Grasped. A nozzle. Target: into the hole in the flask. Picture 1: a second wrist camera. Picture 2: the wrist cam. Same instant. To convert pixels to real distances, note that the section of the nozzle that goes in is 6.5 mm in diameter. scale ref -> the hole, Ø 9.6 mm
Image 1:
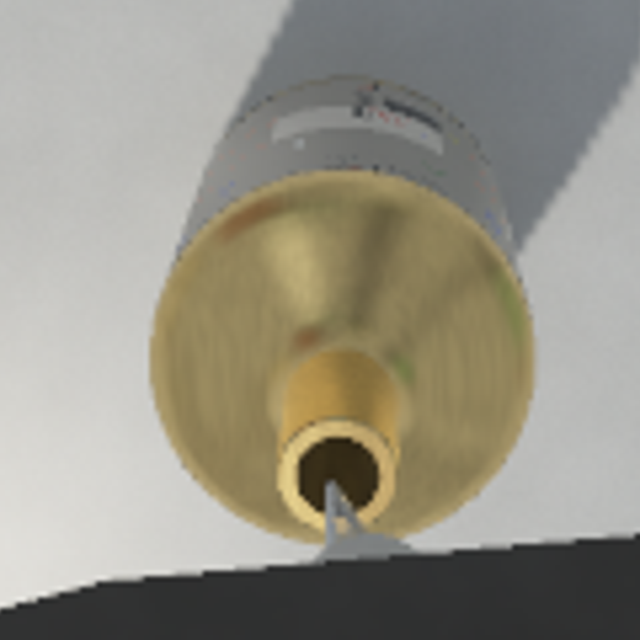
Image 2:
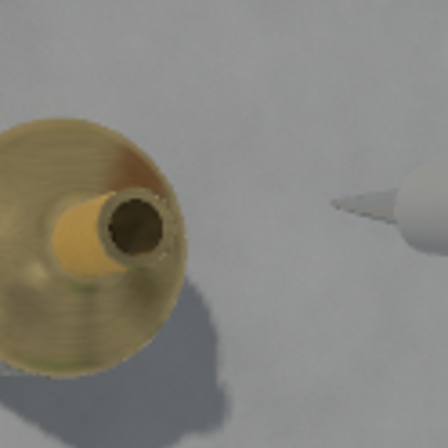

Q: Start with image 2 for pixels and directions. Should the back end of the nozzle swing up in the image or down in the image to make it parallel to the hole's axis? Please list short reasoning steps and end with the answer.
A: Tip at (334, 203)
20 mm back along its center line: (405, 207)
If it were straight, that would be at (404, 187)
The difference has a component of 19.3 px down in the image
At about 7.81 px/mm, that's 19.3 / 7.81 = 2.5 mm
Its back end leans asin(2.5 / 20) = 7° that way, so its tip points up in the image
Answer: up
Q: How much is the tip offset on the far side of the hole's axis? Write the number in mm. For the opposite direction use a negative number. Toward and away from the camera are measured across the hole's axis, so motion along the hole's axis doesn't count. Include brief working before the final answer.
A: Image 2: tip at (334, 203), hole at (136, 227)
Image 1: tip at (331, 489), hole at (337, 476)
Let g be the gap along the axis, d the offset away from image 2's camera, and s the offset downward in image 2
s ≈ 3.7 mm
In image 2 it looks 27.9 mm out along the axis: 0.33 g + 0.94 d - 0.02 s = 27.9
In image 1 it looks 1.2 mm out along the axis: 0.33 g - 0.9 d - 0.28 s = 1.2
Solving: g = 44.9 mm, d = 14.0 mm
Answer: 14.0
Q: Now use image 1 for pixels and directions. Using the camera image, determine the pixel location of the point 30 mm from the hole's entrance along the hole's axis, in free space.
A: (333, 576)
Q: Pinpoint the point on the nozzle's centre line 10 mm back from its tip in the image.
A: (343, 526)
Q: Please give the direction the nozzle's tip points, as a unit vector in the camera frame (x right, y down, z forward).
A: [-0.12, -0.34, 0.93]
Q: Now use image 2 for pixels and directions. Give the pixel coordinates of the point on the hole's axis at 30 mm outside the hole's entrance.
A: (201, 210)
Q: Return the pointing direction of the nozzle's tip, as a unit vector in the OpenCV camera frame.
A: [-0.30, -0.12, 0.95]
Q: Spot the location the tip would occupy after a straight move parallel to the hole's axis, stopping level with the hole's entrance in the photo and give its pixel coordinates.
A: (217, 230)
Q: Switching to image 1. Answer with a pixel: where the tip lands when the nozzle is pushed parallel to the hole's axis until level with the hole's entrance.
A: (338, 352)
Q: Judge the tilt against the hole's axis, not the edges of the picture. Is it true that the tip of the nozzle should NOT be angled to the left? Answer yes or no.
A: yes
